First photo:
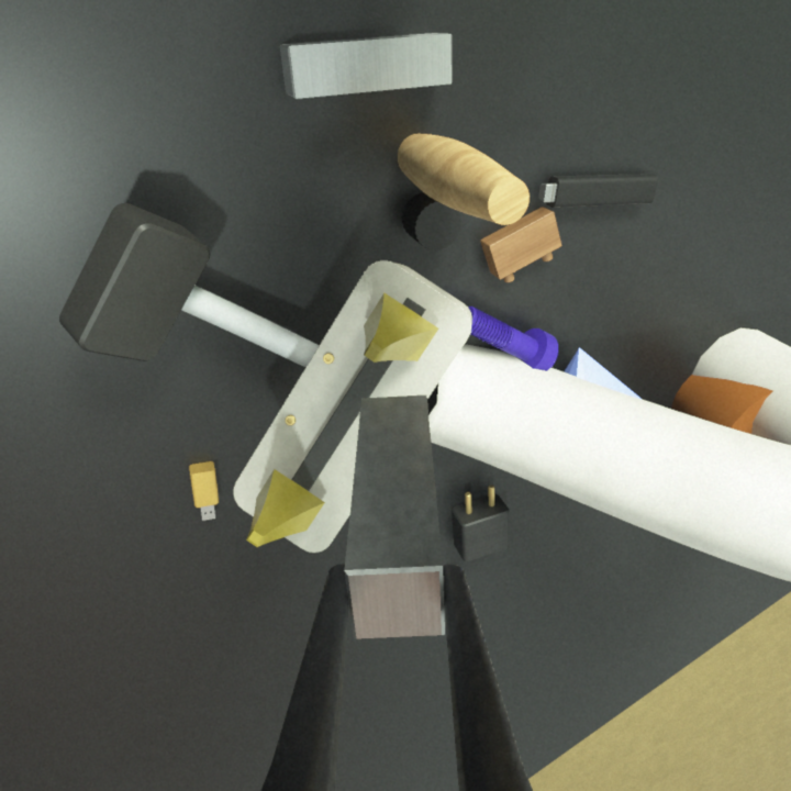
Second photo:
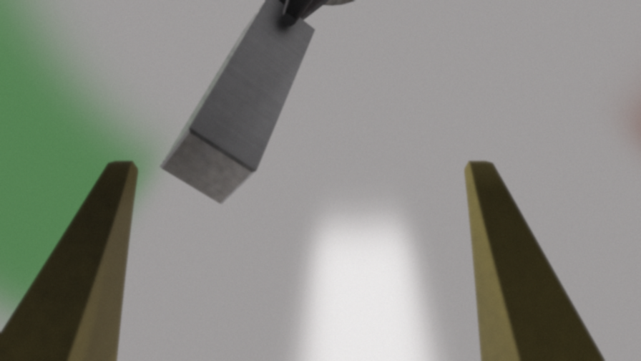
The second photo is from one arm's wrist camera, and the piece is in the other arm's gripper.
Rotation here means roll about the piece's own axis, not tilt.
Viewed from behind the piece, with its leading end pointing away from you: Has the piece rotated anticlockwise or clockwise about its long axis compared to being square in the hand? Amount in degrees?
Anticlockwise, 4 degrees
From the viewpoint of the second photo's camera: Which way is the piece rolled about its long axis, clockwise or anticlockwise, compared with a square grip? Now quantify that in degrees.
Clockwise, 4 degrees
